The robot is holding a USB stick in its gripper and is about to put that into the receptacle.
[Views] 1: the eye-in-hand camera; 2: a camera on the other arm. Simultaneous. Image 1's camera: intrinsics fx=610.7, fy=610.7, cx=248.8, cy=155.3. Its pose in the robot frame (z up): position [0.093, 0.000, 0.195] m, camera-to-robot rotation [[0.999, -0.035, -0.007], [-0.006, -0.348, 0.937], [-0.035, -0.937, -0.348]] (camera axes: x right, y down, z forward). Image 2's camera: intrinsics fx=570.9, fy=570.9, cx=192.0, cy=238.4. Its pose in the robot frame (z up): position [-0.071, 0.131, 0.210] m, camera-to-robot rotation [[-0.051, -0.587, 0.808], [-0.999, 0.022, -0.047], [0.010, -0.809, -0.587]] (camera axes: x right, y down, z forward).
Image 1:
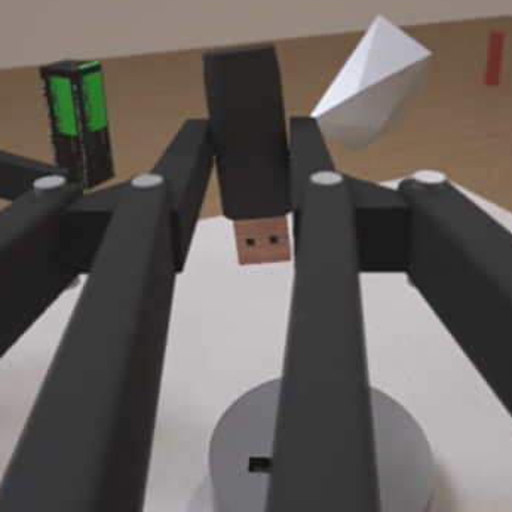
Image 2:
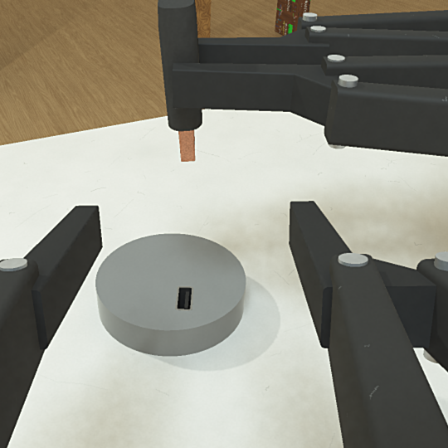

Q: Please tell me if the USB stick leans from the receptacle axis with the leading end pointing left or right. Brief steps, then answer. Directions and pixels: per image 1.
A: Leading end at (265, 259)
30 mm back along its center line: (249, 133)
If it were straight, that would be at (261, 135)
The difference has a component of 12.3 px left
At about 4.67 px/mm, that's 12.3 / 4.67 = 2.6 mm
Its back end leans asin(2.6 / 30) = 5° that way, so its leading end points right
So: Right
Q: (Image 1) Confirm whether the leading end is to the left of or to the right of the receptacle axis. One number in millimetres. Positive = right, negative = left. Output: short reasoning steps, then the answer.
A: Leading end at (265, 259), receptacle at (271, 465)
Gap along the axis ≈ 63.3 mm
Pushed straight in, it lands at (271, 468)
Its miss has a component of 0.4 px left
Scale that way ≈ 3.76 px/mm
Offset = 0.4 / 3.76 = 0.1 mm
So: -0.1
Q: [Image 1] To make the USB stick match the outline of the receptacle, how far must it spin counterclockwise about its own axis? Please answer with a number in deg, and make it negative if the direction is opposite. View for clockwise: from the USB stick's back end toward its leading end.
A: -3
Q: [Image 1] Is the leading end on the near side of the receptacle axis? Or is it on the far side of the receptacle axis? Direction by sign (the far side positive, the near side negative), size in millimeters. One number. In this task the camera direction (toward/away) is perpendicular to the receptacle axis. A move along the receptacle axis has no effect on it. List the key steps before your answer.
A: Image 1: leading end at (265, 259), receptacle at (271, 465)
Image 2: leading end at (188, 151), receptacle at (184, 298)
Let g be the gap along the axis, d the offset away from image 1's camera, and s the offset to the right in image 1
s ≈ -0.1 mm
In image 1 it looks 42.2 mm out along the axis: 0.68 g + 0.74 d = 42.2
In image 2 it looks 1.0 mm across the axis (right is positive): -1.0 d - 0.03 s = 1.0
Solving: g = 63.1 mm, d = -1.0 mm
So: -1.0
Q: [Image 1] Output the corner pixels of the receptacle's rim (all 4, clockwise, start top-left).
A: (249, 456), (295, 459), (295, 474), (247, 472)
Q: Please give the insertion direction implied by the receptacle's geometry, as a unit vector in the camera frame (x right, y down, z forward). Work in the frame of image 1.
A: [0.04, 0.94, 0.35]
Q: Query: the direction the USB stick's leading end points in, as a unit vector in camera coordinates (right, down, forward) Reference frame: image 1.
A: [0.12, 0.95, 0.27]
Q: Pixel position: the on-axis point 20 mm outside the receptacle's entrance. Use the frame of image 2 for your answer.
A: (184, 257)
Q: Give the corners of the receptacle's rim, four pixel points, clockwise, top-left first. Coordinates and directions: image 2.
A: (179, 287), (191, 287), (190, 309), (176, 309)
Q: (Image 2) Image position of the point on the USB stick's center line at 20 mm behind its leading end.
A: (183, 94)
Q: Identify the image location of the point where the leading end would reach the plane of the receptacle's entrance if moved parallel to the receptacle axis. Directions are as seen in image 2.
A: (187, 298)
